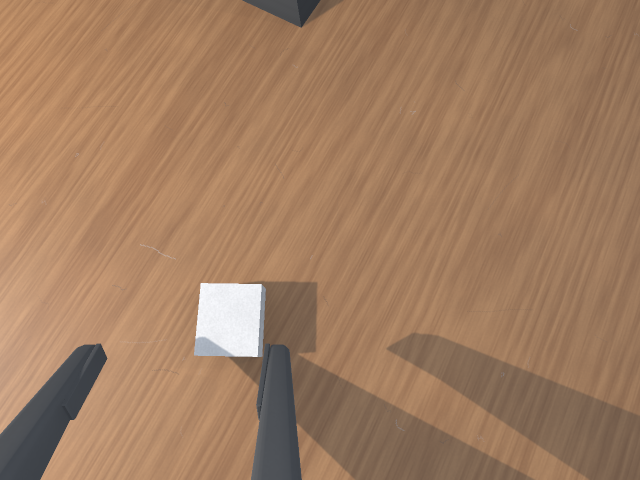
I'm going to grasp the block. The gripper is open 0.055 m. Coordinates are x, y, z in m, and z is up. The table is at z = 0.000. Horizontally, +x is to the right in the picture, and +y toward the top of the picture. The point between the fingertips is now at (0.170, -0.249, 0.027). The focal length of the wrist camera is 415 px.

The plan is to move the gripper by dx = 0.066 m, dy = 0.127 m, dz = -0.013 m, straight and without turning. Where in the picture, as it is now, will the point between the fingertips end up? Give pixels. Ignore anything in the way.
(364, 59)

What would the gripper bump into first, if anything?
Nothing

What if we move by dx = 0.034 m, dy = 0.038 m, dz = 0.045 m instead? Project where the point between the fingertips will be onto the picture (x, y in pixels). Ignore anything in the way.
(274, 196)

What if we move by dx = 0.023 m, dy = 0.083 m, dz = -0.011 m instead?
(265, 146)
